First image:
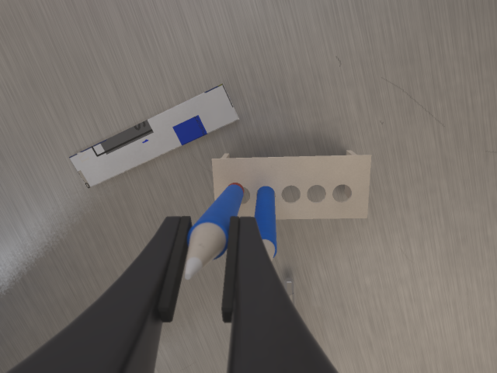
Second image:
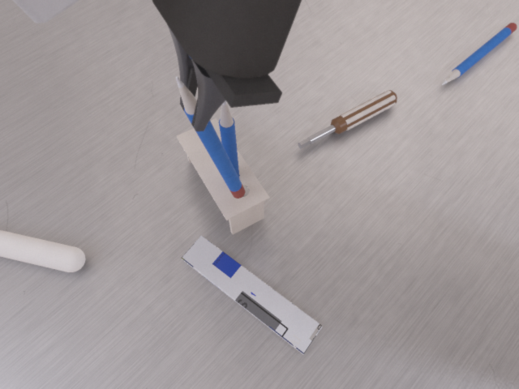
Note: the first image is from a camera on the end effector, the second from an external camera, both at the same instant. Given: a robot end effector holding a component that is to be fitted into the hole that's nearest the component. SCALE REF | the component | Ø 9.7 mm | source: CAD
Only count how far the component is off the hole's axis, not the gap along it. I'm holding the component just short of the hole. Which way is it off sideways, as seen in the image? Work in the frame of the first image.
Left.
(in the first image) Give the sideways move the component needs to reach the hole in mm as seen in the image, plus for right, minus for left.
+3.6 mm
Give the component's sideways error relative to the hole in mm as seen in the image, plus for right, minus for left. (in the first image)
-3.6 mm
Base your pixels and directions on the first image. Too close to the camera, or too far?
Too close.
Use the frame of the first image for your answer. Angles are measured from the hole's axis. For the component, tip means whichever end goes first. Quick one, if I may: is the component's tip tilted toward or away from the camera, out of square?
Away
